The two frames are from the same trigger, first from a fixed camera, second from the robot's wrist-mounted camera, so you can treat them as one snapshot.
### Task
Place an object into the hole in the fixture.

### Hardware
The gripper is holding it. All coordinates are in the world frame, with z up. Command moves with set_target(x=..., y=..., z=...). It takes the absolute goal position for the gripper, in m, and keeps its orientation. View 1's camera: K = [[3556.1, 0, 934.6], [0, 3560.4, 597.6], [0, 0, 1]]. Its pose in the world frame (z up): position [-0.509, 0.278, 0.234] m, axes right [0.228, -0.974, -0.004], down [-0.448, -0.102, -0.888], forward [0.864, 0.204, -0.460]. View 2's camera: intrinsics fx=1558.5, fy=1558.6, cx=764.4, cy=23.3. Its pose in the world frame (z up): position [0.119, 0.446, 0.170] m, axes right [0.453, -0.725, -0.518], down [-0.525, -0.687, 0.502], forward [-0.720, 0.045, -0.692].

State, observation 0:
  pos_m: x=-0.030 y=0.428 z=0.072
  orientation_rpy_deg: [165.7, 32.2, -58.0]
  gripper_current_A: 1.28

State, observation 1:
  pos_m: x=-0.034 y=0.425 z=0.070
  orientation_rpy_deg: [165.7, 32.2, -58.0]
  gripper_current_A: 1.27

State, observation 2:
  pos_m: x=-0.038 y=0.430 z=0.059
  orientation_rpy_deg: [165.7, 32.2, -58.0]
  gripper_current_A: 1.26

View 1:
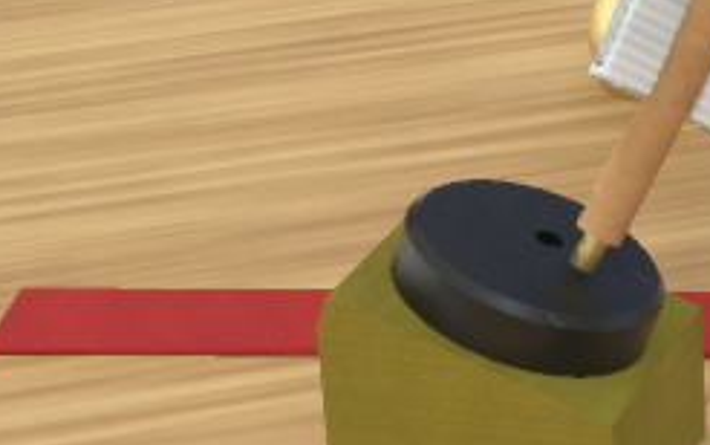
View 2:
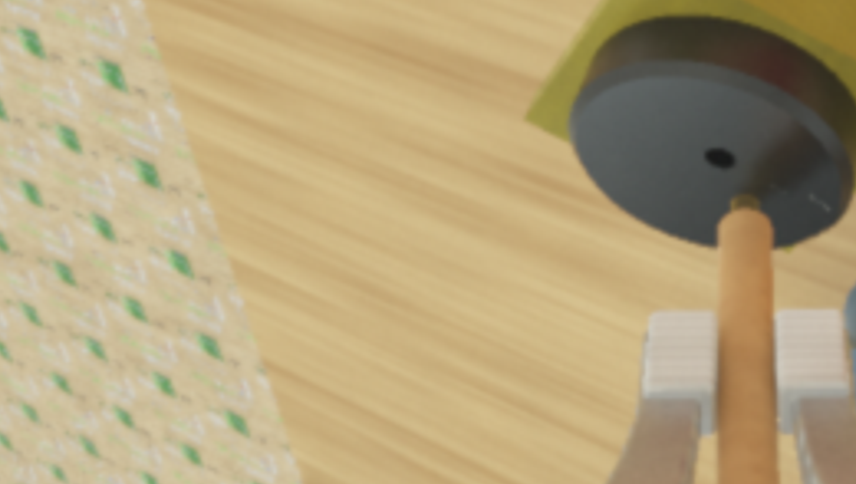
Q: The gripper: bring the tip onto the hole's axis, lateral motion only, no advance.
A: set_target(x=-0.032, y=0.436, z=0.061)

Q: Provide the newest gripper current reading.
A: 1.26 A

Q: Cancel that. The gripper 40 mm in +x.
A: set_target(x=0.002, y=0.430, z=0.059)
